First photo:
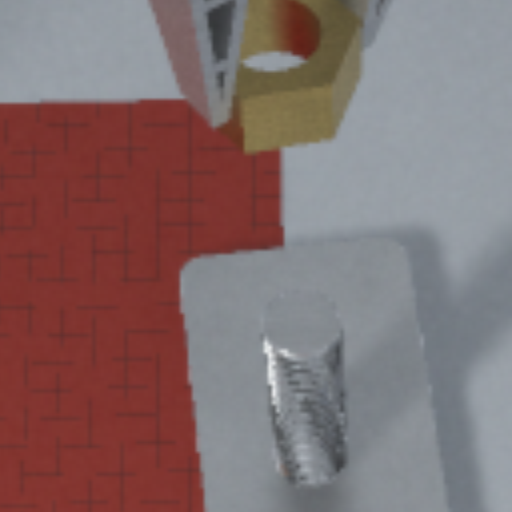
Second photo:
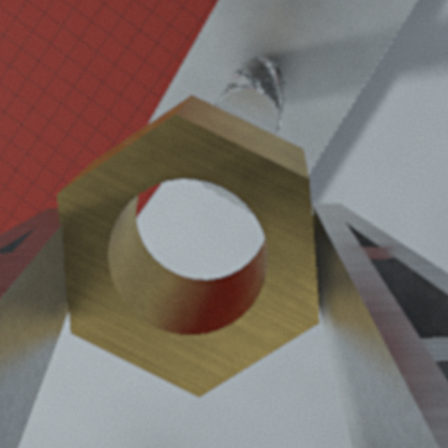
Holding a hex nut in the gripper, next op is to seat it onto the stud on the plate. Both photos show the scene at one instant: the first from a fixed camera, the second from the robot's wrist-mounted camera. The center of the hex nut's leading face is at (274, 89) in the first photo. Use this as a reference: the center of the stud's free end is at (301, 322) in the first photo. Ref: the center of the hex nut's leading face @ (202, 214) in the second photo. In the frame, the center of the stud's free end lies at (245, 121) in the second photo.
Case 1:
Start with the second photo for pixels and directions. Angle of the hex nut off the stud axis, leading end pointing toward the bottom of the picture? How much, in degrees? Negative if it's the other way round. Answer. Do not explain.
2

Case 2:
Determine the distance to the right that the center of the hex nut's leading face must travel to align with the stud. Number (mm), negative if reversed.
-0.6

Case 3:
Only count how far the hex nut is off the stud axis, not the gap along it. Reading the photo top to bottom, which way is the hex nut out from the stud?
Toward the top
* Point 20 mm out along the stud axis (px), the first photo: (298, 276)
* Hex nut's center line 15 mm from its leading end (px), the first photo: (271, 39)
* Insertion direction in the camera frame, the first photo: [-0.03, 0.42, 0.91]
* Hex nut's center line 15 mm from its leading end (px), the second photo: (189, 252)
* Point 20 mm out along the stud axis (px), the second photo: (238, 139)
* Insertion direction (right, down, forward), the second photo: [0.11, -0.12, 0.99]
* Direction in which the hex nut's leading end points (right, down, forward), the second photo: [0.06, -0.08, 0.99]
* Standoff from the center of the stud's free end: 84.0 mm
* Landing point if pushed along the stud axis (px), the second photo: (247, 104)
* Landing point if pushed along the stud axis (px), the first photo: (291, 307)

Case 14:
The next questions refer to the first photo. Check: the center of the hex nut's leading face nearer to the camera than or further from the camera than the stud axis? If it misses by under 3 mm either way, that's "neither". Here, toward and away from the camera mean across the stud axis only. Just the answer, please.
Further
